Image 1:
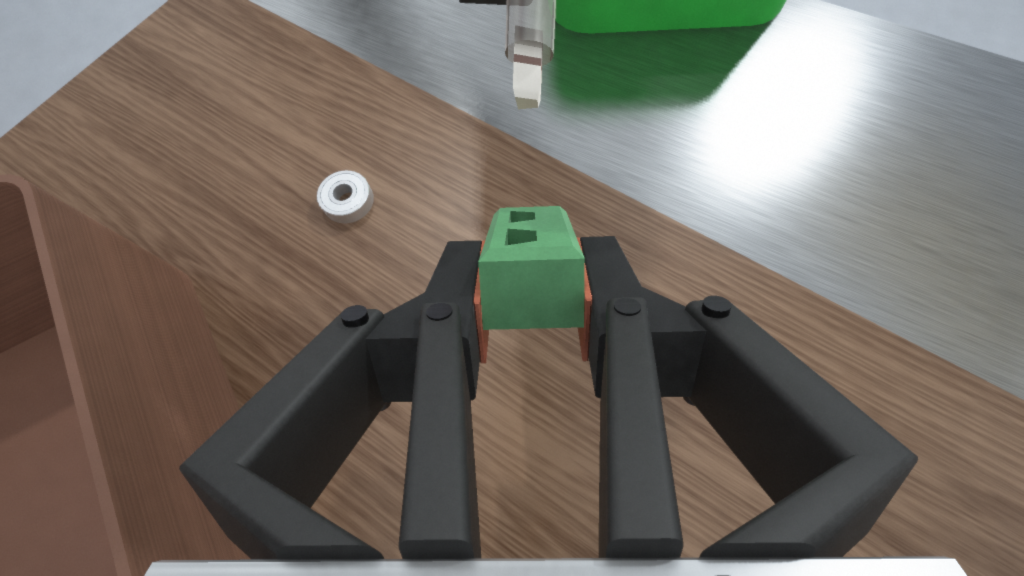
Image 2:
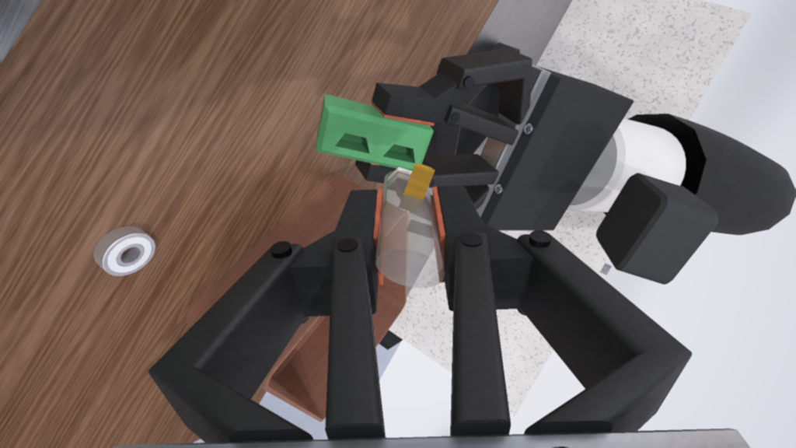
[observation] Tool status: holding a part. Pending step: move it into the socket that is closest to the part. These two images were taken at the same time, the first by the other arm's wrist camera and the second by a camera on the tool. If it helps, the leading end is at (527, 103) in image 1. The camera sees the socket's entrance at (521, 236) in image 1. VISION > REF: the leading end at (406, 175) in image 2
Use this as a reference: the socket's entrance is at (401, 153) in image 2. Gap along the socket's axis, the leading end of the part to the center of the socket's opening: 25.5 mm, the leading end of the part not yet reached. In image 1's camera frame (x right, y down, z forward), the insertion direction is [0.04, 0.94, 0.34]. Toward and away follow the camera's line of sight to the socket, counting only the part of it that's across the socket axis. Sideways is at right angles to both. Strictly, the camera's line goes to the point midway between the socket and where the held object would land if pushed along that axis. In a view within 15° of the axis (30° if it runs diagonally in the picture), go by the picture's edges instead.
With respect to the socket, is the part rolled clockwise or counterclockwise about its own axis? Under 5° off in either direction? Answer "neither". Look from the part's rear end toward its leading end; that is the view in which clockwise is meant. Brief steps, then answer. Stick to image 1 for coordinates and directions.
Across its leading end, its midline runs from (516, 103) to (537, 103)
Matched to the socket, that would run from (516, 103) to (537, 104)
So it's rolled about 2° clockwise
Answer: neither

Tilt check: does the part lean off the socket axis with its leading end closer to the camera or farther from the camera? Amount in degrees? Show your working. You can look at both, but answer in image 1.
Leading end at (527, 103)
10 mm back along its center line: (529, 49)
If it were straight, that would be at (525, 46)
The difference has a component of 1.3 px farther from the camera
At about 0.67 px/mm, that's 1.3 / 0.67 = 1.9 mm
Its rear end leans asin(1.9 / 10) = 11° that way, so its leading end points closer to the camera
Answer: 11° closer

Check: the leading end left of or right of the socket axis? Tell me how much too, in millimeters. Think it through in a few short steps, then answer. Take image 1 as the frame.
Leading end at (527, 103), socket at (521, 236)
Gap along the axis ≈ 25.5 mm
Pushed straight in, it lands at (530, 231)
Its miss has a component of 9.6 px right
Scale that way ≈ 4.77 px/mm
Offset = 9.6 / 4.77 = 2.0 mm
Answer: 2.0 mm right

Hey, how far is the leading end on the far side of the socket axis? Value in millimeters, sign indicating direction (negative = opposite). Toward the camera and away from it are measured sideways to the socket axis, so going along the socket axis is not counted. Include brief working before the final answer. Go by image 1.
Image 1: leading end at (527, 103), socket at (521, 236)
Image 2: leading end at (406, 175), socket at (401, 153)
Let g be the gap along the axis, d the offset away from image 1's camera, and s the offset to the right in image 1
s ≈ 2.0 mm
In image 1 it looks 25.6 mm out along the axis: 0.97 g + 0.24 d = 25.6
In image 2 it looks -1.4 mm across the axis (right is positive): -0.79 d + 0.62 s = -1.4
Solving: g = 25.6 mm, d = 3.3 mm
Answer: +3.3
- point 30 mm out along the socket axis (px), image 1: (515, 77)
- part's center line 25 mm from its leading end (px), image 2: (407, 204)
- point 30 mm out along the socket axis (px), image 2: (416, 187)
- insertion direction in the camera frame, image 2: [-0.17, -0.56, 0.81]
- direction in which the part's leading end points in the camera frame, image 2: [0.01, -0.46, 0.89]
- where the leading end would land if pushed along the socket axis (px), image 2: (395, 147)

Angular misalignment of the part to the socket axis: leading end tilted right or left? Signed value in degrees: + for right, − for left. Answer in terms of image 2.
+6

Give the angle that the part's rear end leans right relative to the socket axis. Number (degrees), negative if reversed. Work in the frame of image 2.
-6
